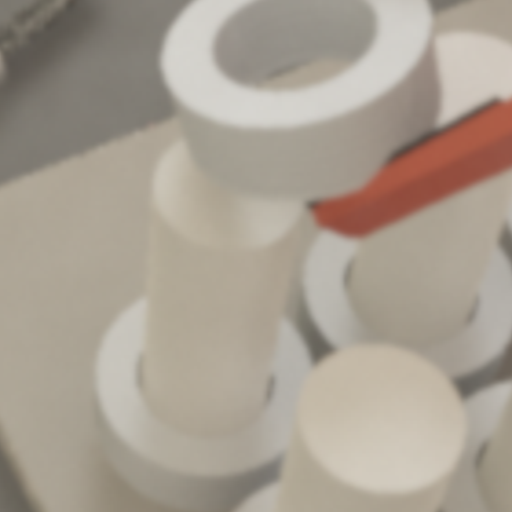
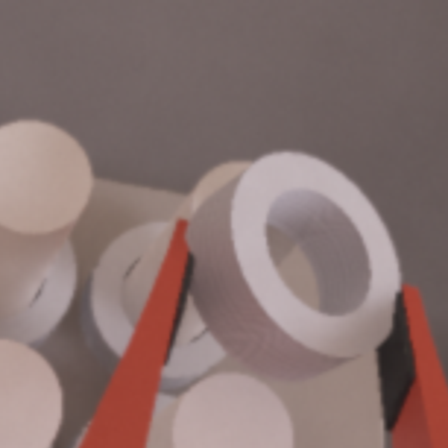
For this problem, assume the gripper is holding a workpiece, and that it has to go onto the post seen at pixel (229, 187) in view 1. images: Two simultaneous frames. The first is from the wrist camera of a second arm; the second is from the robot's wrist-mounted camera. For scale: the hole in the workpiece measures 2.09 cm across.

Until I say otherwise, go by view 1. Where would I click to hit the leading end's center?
(311, 112)

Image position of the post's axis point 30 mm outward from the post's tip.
(248, 38)

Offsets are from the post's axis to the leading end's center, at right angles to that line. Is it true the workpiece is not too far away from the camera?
No

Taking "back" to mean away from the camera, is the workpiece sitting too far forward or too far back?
too far back

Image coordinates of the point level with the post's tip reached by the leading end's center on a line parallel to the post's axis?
(306, 138)

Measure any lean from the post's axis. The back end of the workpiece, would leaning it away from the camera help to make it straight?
No

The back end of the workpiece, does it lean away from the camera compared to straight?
Yes

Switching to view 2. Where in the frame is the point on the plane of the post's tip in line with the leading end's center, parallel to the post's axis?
(257, 290)

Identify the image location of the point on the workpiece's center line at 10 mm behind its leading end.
(308, 257)

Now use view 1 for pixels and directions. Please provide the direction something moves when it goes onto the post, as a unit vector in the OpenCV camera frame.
[0.05, 0.58, 0.82]

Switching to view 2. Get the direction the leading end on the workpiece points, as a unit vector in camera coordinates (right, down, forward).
[-0.58, 0.47, 0.67]

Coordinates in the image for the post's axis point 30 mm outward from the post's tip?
(312, 144)

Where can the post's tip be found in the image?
(247, 215)

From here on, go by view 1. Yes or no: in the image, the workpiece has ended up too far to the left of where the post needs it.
No

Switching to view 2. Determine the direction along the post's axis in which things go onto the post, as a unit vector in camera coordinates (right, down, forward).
[-0.30, 0.43, 0.85]

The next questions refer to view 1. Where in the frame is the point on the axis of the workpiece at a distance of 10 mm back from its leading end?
(297, 53)

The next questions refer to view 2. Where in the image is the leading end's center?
(268, 280)
